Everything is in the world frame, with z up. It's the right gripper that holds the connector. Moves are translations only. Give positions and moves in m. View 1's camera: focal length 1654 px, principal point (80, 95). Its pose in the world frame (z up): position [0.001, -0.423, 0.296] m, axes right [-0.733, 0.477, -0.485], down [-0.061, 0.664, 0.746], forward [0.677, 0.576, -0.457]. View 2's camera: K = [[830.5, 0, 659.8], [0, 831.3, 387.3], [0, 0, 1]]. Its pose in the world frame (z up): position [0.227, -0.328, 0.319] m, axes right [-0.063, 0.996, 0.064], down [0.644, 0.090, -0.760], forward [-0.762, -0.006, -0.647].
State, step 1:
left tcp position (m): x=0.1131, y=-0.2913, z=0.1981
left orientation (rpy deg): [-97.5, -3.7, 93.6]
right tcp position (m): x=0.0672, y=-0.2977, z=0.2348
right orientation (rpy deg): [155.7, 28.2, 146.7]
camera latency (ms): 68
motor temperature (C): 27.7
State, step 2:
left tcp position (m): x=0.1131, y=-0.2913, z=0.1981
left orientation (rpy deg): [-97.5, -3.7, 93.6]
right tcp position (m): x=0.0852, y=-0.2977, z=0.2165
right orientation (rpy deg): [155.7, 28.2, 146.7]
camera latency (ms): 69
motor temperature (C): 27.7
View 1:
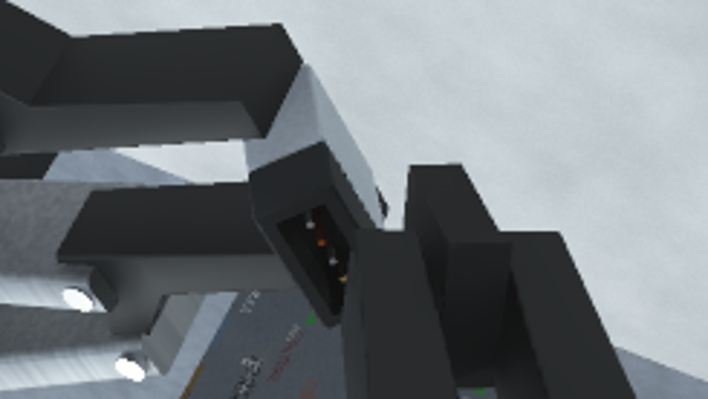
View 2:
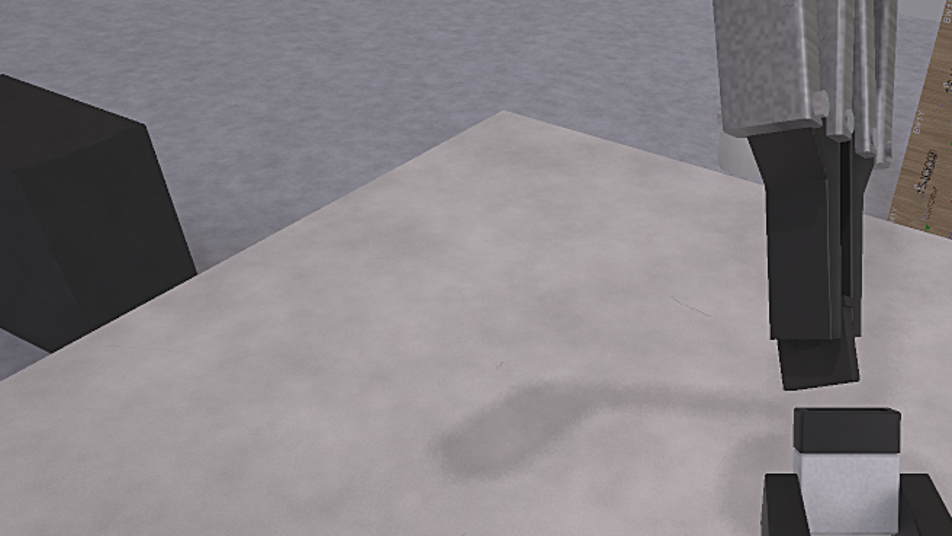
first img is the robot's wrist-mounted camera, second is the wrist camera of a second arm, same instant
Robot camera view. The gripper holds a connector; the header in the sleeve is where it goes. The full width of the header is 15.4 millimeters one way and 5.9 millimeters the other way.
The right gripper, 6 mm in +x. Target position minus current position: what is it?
x=0.0060, y=0.0000, z=0.0000
